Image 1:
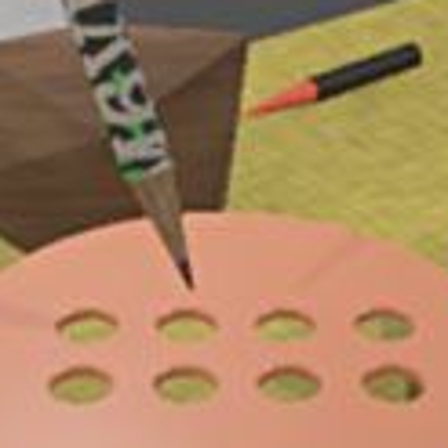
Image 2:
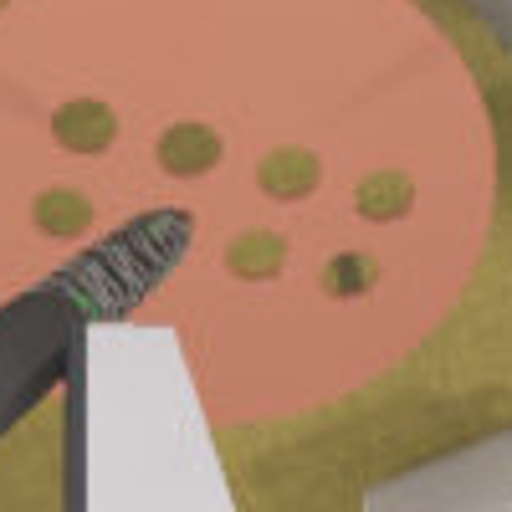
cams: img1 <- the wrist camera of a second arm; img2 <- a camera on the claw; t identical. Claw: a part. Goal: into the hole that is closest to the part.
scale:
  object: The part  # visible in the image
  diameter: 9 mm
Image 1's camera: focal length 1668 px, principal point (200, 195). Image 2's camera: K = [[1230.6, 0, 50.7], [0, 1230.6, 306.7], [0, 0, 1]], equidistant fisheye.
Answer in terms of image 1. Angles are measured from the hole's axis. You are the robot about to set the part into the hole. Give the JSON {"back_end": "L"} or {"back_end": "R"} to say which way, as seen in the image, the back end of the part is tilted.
{"back_end": "L"}
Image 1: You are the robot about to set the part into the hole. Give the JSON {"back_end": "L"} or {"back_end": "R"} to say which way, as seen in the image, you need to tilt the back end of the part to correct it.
{"back_end": "R"}
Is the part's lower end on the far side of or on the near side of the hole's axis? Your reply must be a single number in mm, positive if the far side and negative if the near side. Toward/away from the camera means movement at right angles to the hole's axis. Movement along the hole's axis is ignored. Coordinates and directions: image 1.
-5.0
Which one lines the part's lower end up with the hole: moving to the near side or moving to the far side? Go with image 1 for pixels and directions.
Far side
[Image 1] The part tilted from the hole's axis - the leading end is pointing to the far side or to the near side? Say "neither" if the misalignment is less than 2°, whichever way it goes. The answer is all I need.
Near side
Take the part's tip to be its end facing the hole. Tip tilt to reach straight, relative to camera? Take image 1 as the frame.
21° away from the camera.
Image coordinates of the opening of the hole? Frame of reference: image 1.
(186, 324)
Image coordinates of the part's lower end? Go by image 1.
(192, 289)
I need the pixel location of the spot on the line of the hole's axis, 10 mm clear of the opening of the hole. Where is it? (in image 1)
(185, 276)
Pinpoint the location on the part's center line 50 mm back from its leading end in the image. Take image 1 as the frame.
(91, 10)
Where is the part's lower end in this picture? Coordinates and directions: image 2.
(190, 214)
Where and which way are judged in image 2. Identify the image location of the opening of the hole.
(189, 152)
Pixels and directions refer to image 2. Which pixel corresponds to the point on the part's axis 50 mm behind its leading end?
(112, 277)
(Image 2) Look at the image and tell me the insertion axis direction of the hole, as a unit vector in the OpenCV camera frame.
[0.06, -0.62, 0.78]
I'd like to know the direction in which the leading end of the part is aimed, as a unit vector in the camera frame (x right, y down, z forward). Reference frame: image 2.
[0.29, -0.22, 0.93]
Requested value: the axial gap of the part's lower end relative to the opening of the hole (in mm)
10.5 mm
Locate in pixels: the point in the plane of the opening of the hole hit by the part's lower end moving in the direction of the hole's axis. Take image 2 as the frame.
(187, 178)
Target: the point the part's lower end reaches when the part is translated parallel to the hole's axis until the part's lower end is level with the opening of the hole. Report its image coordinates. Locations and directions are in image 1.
(192, 340)
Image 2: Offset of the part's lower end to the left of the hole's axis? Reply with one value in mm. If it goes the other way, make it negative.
+0.6
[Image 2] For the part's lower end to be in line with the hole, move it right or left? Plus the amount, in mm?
Right, 0.6 mm
